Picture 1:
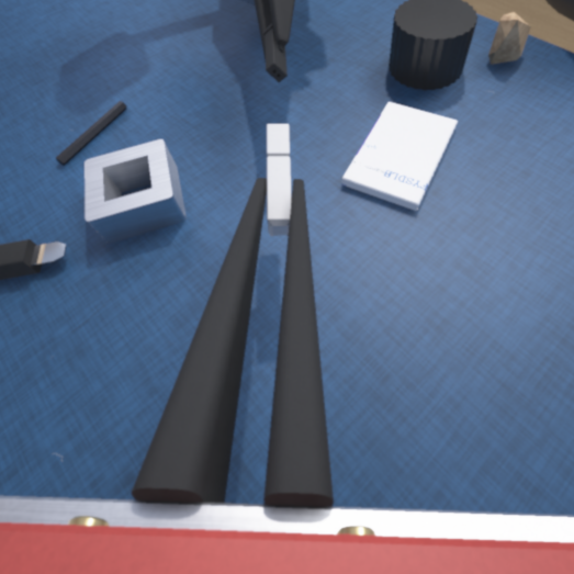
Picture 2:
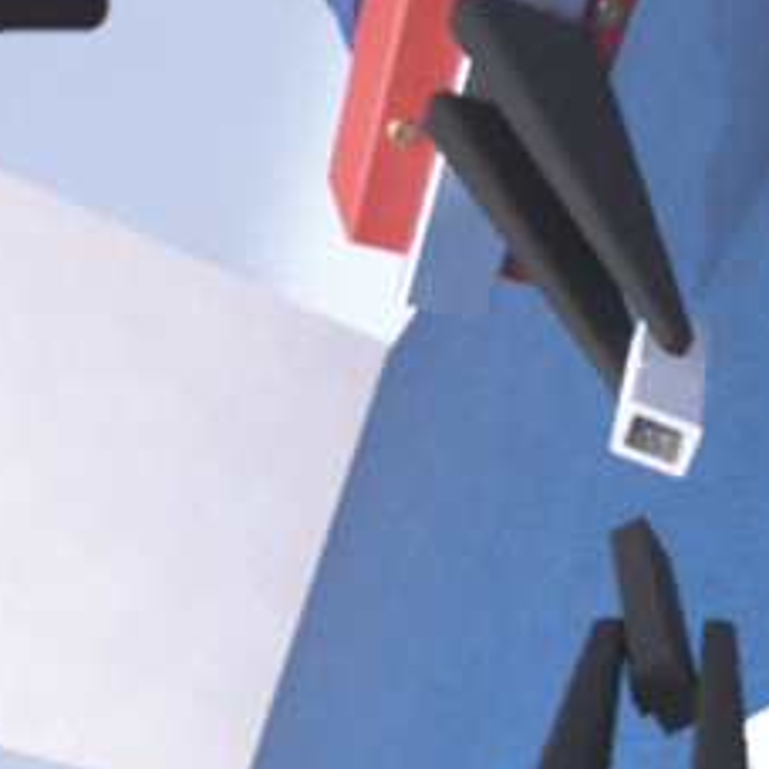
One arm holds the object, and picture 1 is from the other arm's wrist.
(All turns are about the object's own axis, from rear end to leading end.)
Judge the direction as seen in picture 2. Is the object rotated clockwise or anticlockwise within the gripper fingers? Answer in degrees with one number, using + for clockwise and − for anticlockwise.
-25

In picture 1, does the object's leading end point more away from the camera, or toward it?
Toward

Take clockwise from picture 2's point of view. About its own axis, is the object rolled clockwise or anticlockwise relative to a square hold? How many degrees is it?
25° anticlockwise
